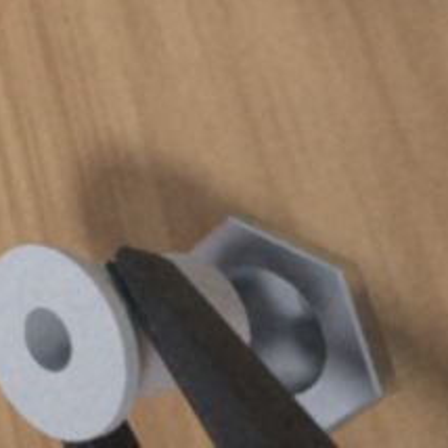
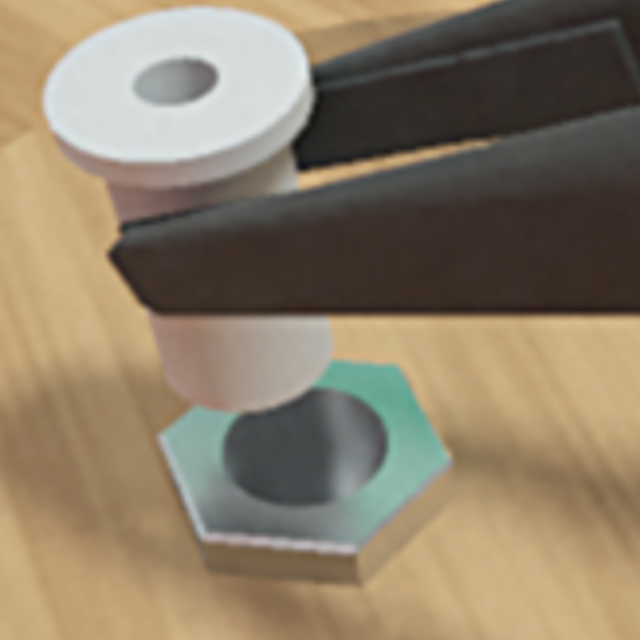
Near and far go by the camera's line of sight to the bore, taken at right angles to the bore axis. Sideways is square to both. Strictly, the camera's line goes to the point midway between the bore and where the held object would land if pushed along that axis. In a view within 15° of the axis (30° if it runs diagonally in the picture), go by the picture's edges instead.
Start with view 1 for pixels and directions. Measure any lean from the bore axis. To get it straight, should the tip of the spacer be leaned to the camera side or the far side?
Lean it 1.7° to the far side.

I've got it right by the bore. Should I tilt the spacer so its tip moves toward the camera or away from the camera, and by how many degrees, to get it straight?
Tip away from the camera, 1.7°

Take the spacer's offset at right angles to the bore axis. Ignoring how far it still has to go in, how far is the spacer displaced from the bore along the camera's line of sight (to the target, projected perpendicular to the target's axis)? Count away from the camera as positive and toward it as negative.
+1.8 mm

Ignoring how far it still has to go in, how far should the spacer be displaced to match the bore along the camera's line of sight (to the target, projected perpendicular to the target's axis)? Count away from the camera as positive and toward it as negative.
-1.8 mm

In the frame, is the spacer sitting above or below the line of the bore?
Above

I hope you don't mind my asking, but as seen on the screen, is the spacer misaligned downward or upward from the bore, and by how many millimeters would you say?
Upward, 3.3 mm

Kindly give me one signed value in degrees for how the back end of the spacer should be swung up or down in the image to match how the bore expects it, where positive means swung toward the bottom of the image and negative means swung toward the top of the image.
+3.8°

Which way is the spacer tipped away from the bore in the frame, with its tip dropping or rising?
dropping

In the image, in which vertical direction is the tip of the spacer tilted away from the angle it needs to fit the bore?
Down
